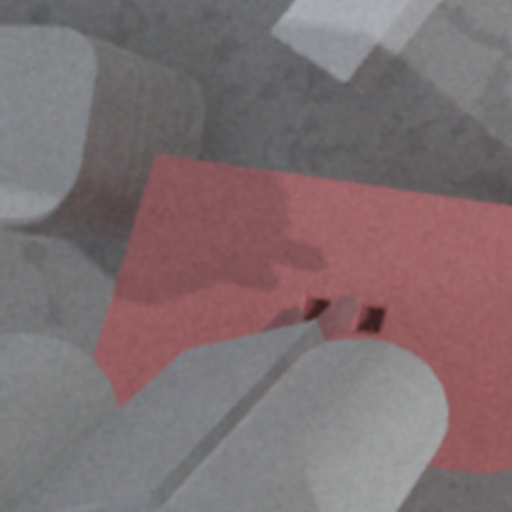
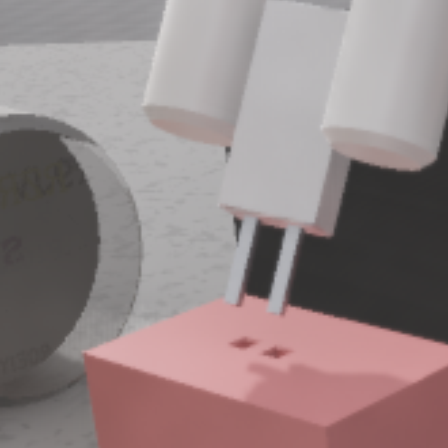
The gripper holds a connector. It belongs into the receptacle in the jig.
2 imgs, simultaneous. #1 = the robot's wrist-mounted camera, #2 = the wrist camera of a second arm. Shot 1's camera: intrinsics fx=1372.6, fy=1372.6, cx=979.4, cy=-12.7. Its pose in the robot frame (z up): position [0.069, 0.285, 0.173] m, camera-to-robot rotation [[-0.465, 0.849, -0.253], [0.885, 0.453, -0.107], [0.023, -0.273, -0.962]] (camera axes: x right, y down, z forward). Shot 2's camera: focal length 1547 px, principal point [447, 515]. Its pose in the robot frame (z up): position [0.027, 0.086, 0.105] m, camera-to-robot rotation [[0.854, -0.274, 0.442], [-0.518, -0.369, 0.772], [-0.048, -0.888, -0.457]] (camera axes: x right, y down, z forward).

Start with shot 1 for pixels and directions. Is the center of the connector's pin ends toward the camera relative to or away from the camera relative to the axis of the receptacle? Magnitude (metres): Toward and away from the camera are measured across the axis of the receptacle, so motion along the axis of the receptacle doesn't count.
0.0001 m toward
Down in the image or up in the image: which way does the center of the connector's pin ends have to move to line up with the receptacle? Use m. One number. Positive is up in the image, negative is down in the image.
-0.0003
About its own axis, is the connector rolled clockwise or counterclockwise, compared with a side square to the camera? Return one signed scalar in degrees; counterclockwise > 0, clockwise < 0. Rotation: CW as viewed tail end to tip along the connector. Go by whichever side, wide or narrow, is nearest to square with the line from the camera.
-31
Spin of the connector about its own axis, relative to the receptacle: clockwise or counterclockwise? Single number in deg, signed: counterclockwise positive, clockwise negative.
22
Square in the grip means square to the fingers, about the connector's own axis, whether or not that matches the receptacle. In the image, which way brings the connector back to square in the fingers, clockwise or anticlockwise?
clockwise
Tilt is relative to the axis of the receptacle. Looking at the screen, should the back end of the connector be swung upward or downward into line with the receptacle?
upward
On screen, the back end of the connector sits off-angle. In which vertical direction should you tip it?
Up
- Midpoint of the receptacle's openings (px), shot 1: [341, 314]
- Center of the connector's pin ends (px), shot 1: [321, 309]
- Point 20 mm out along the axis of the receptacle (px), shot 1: [230, 303]
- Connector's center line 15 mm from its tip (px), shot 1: [230, 403]
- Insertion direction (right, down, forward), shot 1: [-0.02, 0.27, 0.96]
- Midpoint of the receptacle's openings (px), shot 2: [260, 347]
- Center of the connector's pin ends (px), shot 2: [254, 309]
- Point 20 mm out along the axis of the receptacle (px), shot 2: [240, 165]
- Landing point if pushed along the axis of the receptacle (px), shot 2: [258, 348]
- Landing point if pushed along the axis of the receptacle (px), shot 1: [342, 311]
